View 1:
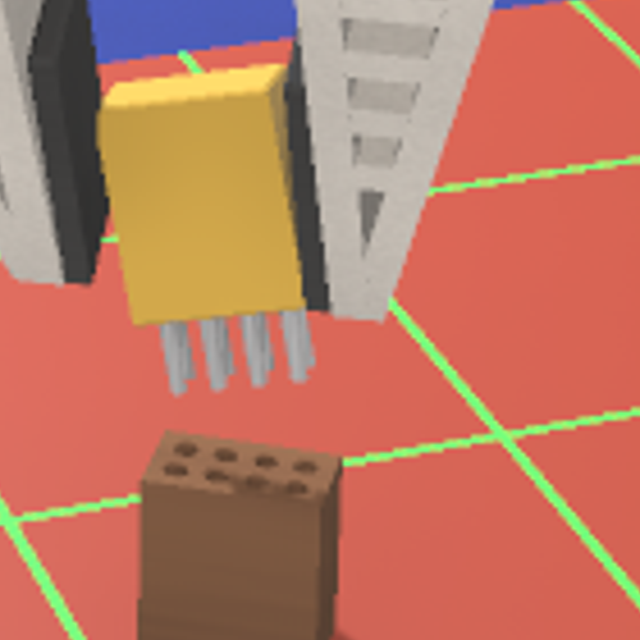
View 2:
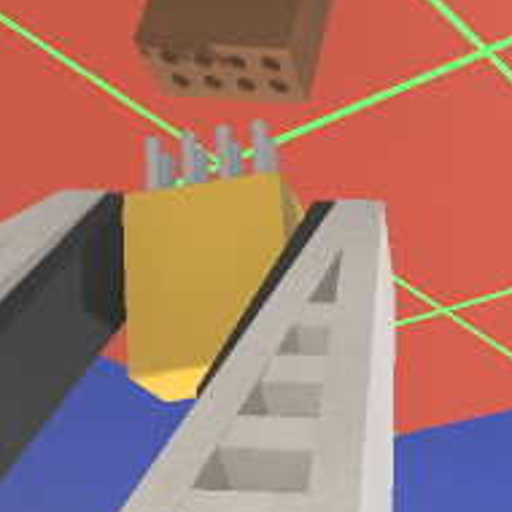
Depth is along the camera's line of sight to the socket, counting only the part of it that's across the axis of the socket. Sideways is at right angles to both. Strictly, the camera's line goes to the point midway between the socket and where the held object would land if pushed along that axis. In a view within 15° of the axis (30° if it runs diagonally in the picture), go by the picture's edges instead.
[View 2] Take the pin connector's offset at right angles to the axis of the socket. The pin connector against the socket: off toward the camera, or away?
away

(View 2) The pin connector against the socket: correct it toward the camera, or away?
toward the camera

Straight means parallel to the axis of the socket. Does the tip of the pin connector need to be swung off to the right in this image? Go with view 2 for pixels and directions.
Yes.

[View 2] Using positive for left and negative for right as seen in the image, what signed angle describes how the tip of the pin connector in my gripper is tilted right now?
16°

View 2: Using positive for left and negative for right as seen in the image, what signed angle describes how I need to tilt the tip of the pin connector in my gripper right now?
-16°

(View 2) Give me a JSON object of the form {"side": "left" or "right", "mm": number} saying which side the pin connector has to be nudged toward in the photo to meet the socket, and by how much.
{"side": "left", "mm": 1}

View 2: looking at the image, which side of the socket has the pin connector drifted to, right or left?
right

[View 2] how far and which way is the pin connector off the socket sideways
1 mm right
